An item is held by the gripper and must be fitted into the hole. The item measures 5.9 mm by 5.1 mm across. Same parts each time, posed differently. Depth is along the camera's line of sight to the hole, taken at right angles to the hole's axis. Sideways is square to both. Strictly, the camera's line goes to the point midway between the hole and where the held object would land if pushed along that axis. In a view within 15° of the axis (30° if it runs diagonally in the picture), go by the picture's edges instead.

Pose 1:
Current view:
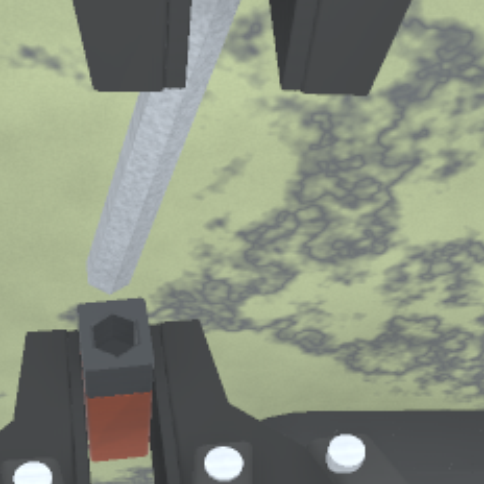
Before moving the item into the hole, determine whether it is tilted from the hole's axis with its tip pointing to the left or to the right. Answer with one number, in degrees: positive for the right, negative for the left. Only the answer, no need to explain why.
-10
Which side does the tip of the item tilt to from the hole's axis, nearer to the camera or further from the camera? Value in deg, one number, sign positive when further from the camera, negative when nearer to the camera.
3
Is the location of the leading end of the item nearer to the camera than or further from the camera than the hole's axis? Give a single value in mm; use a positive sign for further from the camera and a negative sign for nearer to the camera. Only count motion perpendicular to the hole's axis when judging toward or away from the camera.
3.1
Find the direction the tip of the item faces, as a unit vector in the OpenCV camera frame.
[-0.20, 0.50, 0.84]

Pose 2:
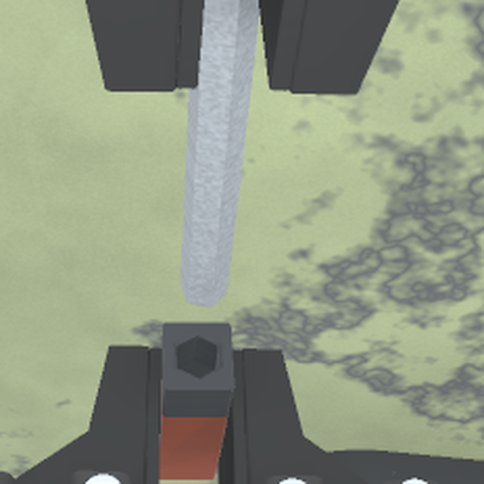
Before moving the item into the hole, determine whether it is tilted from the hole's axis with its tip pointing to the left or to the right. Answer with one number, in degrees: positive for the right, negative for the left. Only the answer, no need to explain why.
1
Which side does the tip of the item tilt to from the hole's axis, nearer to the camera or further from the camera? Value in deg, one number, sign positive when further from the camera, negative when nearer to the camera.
2
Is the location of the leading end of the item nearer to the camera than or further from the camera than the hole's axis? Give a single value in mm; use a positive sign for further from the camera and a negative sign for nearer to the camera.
3.8
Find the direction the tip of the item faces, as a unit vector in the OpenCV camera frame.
[0.00, 0.54, 0.84]

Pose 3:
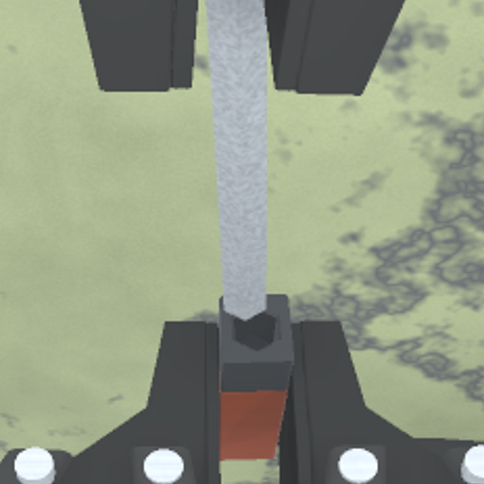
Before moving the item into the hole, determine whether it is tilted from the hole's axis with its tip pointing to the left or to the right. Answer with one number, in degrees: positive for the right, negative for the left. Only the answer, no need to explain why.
3
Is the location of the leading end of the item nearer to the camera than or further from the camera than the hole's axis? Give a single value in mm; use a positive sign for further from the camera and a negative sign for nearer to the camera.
0.1
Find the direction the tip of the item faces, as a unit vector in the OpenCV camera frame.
[0.09, 0.57, 0.82]

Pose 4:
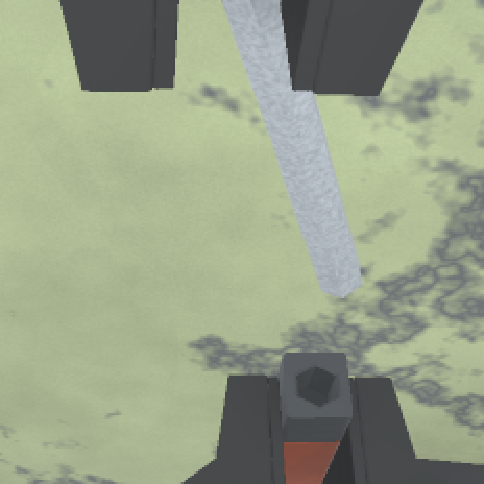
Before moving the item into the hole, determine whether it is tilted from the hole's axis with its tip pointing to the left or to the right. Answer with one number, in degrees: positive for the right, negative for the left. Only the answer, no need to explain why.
17
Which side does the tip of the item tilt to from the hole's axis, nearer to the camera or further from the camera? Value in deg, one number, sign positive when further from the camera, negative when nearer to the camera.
9
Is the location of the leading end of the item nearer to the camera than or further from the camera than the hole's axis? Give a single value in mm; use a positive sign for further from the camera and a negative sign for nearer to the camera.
4.4
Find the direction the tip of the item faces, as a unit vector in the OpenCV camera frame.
[0.30, 0.51, 0.80]

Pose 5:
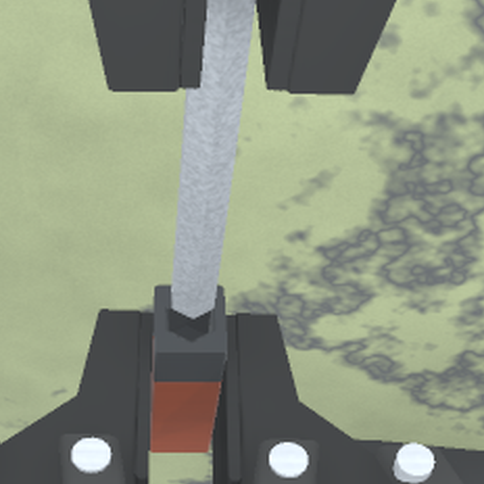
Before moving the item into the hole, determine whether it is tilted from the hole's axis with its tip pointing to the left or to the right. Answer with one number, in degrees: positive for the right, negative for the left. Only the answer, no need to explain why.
0
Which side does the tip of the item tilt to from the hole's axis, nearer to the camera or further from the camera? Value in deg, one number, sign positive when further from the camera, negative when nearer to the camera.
0
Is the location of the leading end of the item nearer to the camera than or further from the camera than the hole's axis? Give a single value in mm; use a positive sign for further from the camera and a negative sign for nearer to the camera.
0.0
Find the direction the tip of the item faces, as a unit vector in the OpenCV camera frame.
[-0.02, 0.56, 0.83]

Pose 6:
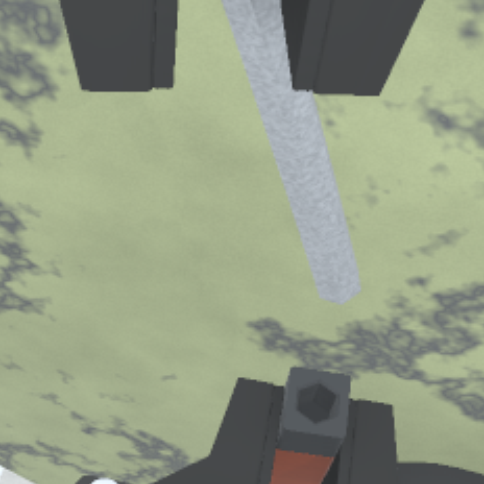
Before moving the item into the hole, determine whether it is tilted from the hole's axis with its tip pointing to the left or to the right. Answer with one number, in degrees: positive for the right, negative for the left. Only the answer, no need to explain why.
17
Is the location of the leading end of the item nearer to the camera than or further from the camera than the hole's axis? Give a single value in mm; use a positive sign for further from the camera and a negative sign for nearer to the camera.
3.6
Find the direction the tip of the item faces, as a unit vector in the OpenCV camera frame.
[0.30, 0.53, 0.80]

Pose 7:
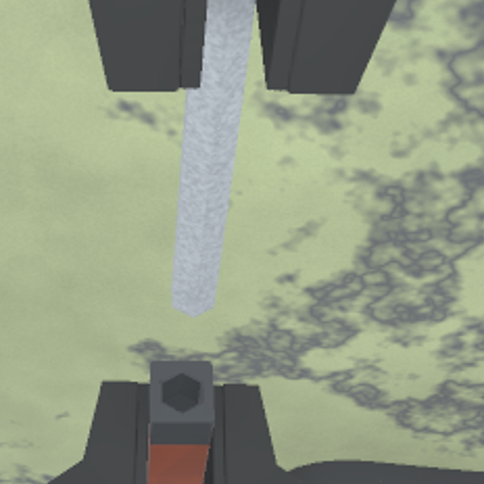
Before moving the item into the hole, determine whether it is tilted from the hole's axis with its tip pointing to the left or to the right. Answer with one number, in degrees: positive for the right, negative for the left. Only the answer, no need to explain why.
0
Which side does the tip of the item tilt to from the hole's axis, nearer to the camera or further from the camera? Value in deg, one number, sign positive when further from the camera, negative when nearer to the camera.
0
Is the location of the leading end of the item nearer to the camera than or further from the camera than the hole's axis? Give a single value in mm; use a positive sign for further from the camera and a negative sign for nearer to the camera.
0.0
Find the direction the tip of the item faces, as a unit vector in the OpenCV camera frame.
[-0.02, 0.56, 0.83]

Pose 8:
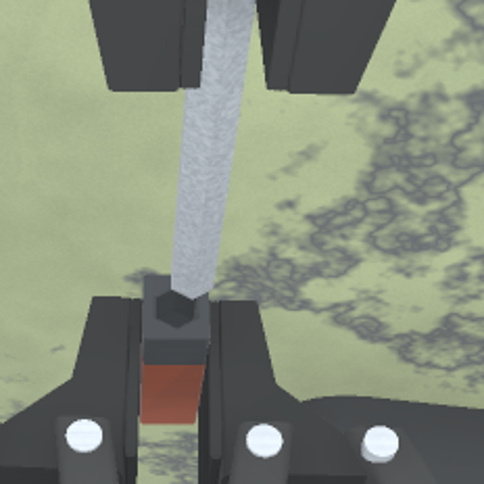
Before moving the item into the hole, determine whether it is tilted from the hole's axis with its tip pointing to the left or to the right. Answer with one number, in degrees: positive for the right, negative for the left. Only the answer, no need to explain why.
0
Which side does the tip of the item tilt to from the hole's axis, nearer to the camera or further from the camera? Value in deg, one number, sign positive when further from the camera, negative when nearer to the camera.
0
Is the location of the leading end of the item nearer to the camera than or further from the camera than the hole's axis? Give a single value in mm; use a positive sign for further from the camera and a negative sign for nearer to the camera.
-3.0
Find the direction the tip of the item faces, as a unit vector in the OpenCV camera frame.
[-0.02, 0.51, 0.86]
